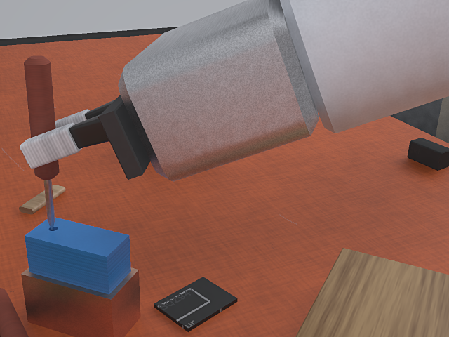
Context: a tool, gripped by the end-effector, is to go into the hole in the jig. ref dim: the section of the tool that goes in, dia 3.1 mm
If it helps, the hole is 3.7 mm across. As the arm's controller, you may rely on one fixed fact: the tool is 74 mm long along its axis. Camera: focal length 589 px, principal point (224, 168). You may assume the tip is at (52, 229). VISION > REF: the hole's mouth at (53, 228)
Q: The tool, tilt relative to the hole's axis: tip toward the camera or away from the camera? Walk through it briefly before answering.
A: If it were straight, the tool would be seen about 60° from end-on
It's seen about 62° from end-on
Its top leans 62 - 60 = 2° away from the camera, so its tip points toward the camera
Final answer: toward
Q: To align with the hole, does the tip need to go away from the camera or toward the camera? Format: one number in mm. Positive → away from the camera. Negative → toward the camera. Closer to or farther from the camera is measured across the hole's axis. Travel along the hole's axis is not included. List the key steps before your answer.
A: Tip at (52, 229), hole at (53, 228)
Gap along the axis ≈ 0.2 mm
Pushed straight in, it lands at (52, 230)
Its miss has a component of 1.3 px toward the camera
Scale that way ≈ 1.17 px/mm
Offset = 1.3 / 1.17 = 1.1 mm
Final answer: 1.1
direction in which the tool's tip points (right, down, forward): [-0.03, 0.92, 0.38]
